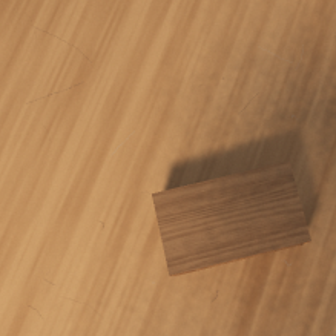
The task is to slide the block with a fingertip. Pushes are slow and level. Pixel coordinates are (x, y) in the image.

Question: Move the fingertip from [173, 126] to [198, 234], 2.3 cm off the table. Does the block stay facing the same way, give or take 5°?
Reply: No.

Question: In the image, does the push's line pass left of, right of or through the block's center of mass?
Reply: Left of it

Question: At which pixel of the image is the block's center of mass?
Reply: [230, 220]

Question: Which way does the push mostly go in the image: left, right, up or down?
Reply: down
